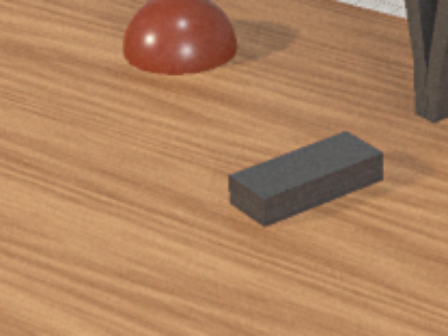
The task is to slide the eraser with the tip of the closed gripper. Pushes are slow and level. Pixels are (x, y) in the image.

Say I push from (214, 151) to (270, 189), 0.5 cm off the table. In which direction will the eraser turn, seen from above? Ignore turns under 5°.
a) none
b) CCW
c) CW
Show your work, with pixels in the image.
In the image, it goes mostly right.
The center of mass is at (306, 177).
The push's line passes below the center of mass.
Pushing right, below the center of mass, turns it counterclockwise.
Answer: b
